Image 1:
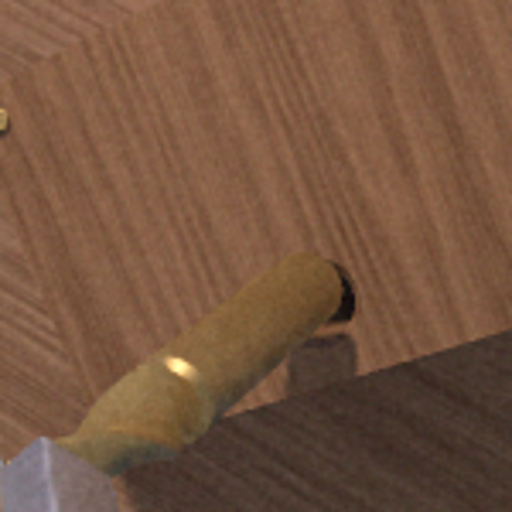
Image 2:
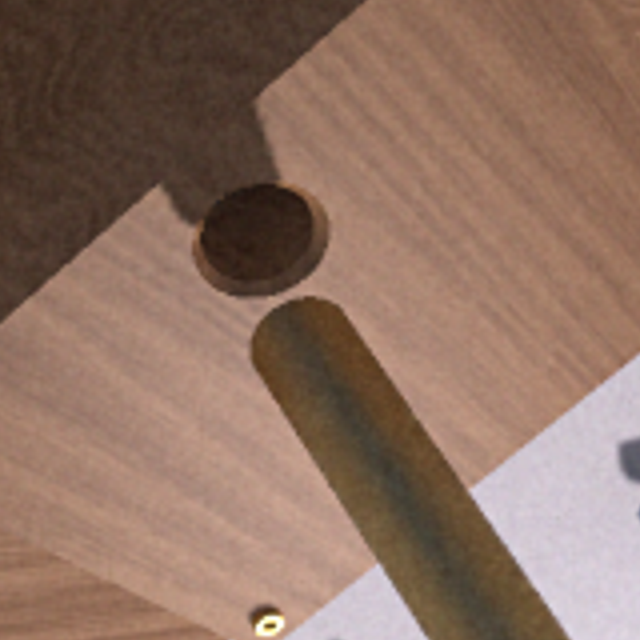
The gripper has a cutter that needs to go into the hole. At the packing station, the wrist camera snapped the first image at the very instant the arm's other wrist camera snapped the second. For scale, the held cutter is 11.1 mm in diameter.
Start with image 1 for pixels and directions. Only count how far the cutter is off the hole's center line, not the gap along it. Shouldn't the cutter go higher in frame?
No

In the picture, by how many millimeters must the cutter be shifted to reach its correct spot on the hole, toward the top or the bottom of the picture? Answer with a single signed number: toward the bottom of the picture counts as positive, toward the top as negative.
+4.8 mm

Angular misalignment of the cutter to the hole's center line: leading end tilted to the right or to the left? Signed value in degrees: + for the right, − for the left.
+3

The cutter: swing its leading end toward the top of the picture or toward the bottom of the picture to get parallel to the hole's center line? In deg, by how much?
down, 3 degrees

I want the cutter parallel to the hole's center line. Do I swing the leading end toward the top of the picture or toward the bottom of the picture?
down
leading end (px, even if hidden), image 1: [307, 286]
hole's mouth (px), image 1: [314, 303]
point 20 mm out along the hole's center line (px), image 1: [279, 334]
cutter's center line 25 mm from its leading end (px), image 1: [249, 334]
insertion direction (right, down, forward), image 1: [0.45, -0.26, 0.86]
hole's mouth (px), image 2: [262, 241]
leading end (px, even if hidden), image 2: [296, 335]
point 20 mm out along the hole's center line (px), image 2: [333, 370]
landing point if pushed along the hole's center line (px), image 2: [265, 279]
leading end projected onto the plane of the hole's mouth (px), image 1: [322, 273]

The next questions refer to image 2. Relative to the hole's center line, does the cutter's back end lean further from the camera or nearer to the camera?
nearer

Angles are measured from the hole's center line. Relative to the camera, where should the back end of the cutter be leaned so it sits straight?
Away from the camera
